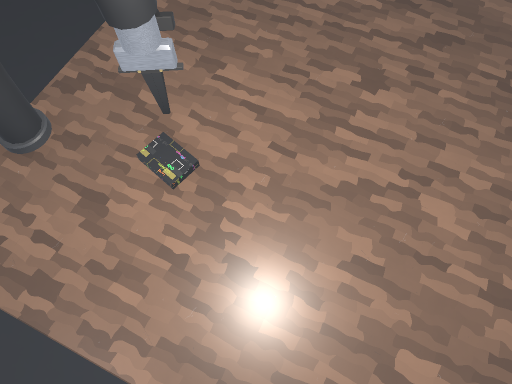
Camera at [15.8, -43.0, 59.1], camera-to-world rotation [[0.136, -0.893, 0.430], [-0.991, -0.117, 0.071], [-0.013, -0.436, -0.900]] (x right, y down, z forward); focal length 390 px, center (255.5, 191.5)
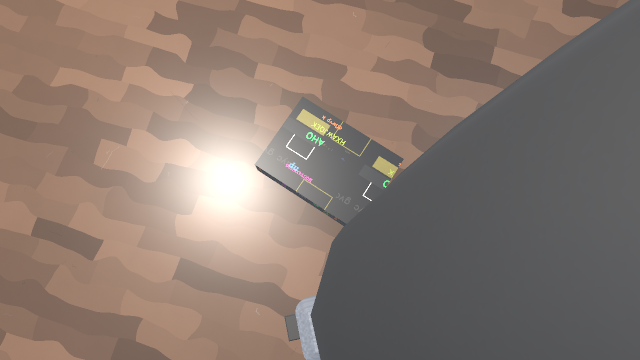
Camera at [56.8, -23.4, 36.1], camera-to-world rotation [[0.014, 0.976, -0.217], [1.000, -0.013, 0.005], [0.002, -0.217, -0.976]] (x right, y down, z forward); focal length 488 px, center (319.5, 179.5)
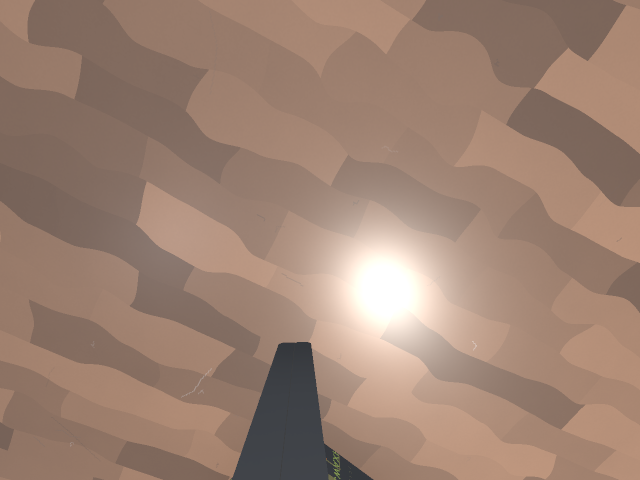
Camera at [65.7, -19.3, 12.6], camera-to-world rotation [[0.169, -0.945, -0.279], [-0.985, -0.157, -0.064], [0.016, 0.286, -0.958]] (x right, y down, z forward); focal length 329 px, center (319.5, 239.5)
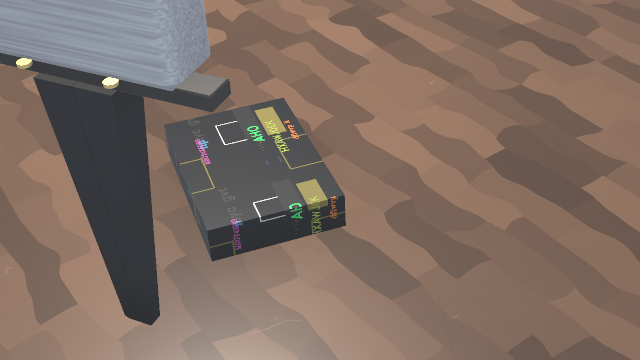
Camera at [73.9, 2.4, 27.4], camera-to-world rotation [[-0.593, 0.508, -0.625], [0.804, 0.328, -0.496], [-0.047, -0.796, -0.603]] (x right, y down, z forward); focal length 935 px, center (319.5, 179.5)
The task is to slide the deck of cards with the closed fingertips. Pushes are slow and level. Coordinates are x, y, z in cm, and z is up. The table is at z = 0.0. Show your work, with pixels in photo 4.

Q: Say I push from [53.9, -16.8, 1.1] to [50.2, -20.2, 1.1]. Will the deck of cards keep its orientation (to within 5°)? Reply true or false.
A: Center of mass: [250, 172]
Path: [262, 290] to [254, 213]
The line of the push goes through the center of mass.
That leaves almost no lever to turn it.
Answer: true
